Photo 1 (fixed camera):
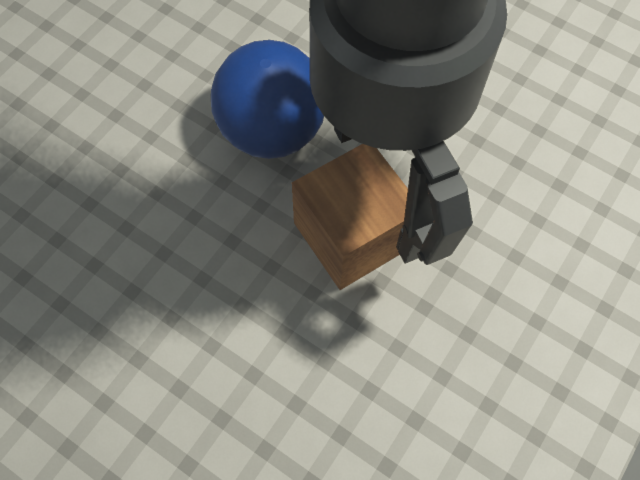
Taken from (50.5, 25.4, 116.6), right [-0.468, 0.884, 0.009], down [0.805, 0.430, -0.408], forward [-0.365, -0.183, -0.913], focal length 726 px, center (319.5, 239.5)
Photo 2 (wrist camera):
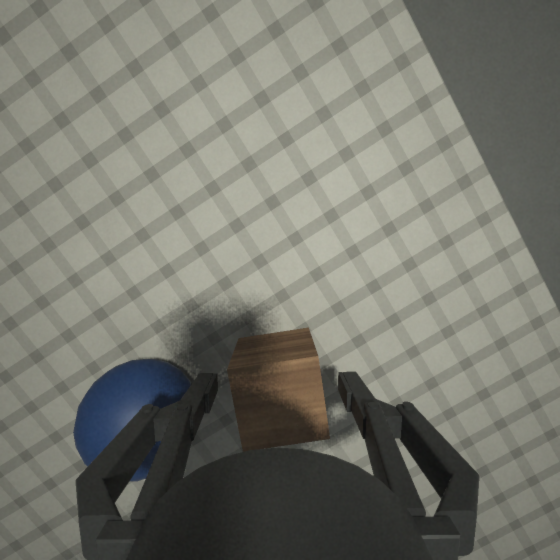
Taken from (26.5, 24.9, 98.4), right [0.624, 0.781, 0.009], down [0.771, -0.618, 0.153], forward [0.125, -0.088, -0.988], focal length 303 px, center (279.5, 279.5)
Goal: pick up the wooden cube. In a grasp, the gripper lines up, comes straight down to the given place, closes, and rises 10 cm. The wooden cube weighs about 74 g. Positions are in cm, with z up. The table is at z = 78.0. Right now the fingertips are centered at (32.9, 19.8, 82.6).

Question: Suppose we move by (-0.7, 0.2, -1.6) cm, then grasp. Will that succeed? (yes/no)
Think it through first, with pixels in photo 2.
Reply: Open fingertips: (218, 358) and (329, 357)
Their height above the table: 3.0 cm
Way in: clear.
The fingers overlap it by 2.0 cm from their tips.
Width at the pads: 5.1 cm
Once gripped, the pads press on it about 5° from head-on.
Weight: about 74 g
Center of mass: (279, 382), 2.0 cm horizontally from the middle of where it's gripped
The pads can hold that.
Answer: yes

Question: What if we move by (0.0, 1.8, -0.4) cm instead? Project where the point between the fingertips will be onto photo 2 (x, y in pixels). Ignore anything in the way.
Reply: (303, 358)

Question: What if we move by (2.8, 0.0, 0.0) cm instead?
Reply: (308, 416)
